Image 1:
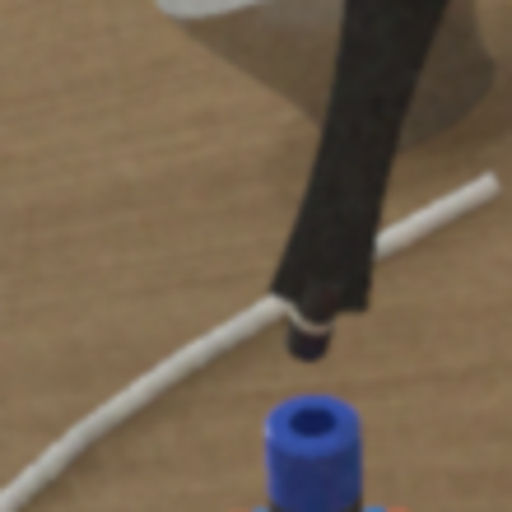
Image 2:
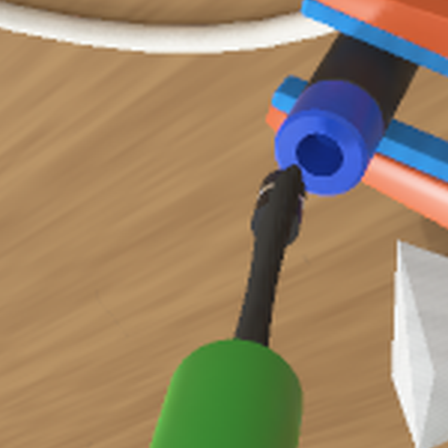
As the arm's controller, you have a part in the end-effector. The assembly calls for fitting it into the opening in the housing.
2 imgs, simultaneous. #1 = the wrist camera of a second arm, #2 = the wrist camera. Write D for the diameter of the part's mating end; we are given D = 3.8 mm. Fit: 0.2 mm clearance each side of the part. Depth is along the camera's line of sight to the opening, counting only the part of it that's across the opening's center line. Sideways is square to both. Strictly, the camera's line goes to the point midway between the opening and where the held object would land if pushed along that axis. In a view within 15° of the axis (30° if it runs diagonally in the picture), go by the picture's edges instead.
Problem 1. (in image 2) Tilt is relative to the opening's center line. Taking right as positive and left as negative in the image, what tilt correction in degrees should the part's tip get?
6°
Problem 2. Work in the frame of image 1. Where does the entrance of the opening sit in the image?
(312, 422)
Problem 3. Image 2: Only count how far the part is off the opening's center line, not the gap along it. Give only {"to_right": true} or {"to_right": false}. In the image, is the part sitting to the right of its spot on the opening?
{"to_right": false}
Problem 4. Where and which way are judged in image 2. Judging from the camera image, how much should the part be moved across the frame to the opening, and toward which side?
1.1 mm toward the right
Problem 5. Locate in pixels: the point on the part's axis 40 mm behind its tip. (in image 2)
(234, 408)
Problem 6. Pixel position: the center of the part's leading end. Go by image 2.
(283, 190)
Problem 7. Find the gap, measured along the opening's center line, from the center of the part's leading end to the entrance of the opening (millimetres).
6.6 mm
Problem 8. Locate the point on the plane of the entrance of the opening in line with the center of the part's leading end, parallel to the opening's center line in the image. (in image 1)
(308, 413)
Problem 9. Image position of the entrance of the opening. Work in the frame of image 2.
(319, 155)
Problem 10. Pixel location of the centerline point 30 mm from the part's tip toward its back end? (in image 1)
(379, 59)
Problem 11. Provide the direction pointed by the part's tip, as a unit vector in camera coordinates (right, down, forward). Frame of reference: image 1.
[-0.20, 0.87, 0.45]
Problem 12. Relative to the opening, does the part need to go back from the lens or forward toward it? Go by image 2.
Forward toward the lens, 0.6 mm.
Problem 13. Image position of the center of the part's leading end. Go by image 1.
(305, 347)
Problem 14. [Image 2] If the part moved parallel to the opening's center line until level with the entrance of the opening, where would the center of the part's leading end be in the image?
(304, 153)
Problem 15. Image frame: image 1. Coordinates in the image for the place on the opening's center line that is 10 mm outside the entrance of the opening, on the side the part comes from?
(309, 321)
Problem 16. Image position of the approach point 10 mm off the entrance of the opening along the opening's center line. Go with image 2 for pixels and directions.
(287, 211)
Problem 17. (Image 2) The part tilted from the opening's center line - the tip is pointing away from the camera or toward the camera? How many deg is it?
Away, 14°
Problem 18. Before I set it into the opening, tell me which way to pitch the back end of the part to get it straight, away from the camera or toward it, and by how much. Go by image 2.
Away from the camera by 14°
